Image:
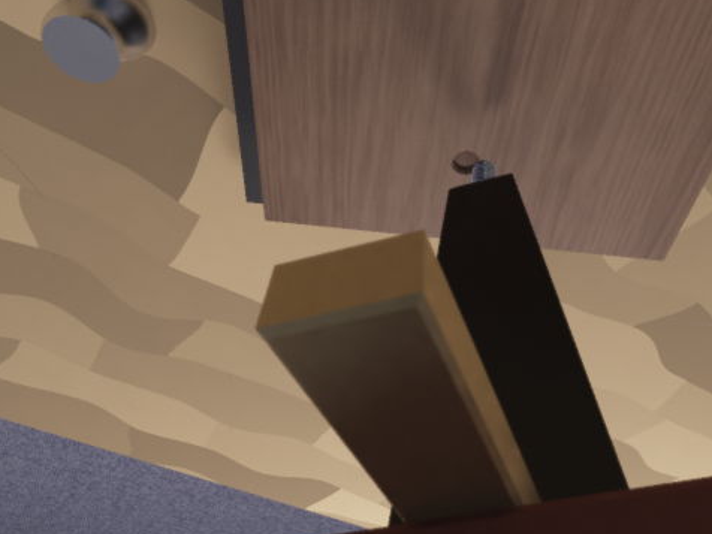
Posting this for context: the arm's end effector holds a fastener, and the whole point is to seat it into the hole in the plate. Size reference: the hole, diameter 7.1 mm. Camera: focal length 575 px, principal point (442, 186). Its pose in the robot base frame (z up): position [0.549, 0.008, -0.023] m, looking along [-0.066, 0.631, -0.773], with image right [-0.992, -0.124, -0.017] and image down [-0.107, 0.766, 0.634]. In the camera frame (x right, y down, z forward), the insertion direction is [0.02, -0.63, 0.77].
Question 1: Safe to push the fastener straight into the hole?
Not yet. Swing the fastener's back end 5° to the right and 10° further from the camera, pivoting on its tip. Shift the fastener 5 mm to the left and 4 mm further from the camera. Then push it straight in.
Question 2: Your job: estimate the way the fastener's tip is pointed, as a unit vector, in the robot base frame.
[-0.12, 0.15, -0.98]
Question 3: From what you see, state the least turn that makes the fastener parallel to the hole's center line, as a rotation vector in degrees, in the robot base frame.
[-9, -7, 0]
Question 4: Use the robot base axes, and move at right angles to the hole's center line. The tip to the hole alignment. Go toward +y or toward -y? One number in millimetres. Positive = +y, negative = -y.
5
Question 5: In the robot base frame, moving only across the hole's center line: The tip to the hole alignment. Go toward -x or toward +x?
+x
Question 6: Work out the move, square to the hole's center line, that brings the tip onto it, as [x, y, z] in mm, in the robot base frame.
[4.0, 4.6, 0.0]
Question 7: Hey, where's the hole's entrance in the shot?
(466, 162)
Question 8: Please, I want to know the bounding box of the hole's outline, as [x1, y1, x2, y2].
[453, 152, 479, 172]
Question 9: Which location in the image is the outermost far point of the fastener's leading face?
(484, 179)
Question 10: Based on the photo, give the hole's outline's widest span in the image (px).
26 px
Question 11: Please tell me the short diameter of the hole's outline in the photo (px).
20 px
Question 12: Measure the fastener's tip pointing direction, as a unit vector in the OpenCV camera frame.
[0.11, -0.49, 0.86]
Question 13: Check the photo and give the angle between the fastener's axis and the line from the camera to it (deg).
28°
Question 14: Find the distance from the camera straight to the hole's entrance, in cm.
16.0 cm
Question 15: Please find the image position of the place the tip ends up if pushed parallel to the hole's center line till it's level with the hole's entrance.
(483, 150)
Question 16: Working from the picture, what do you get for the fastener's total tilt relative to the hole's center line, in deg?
11°
